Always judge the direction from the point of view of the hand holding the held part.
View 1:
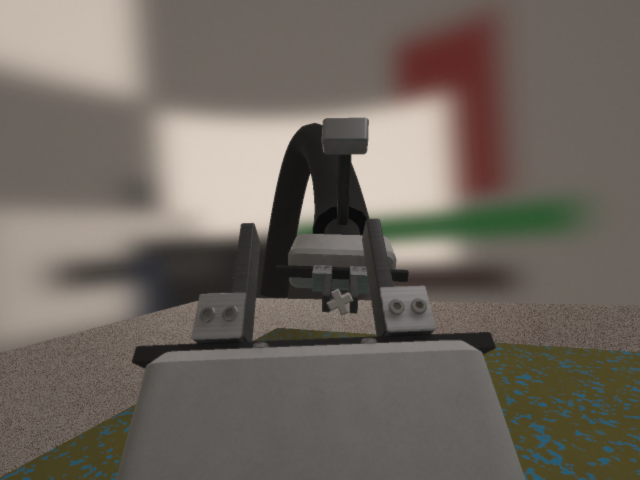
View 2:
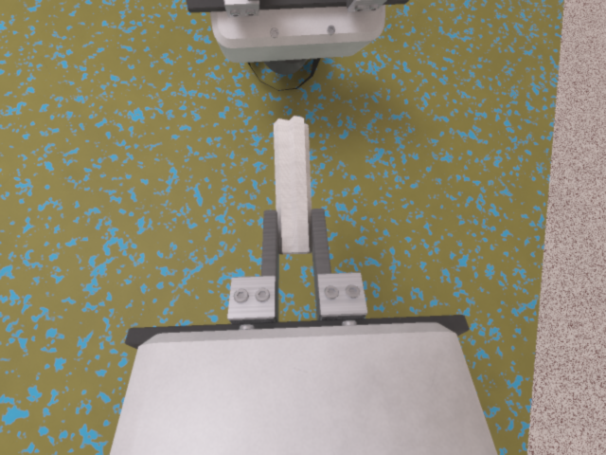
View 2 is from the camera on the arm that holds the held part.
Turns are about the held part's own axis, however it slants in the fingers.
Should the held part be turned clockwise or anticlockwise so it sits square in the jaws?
Anticlockwise
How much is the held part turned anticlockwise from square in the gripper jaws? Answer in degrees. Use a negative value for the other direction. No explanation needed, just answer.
-27
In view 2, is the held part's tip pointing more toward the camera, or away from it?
Away
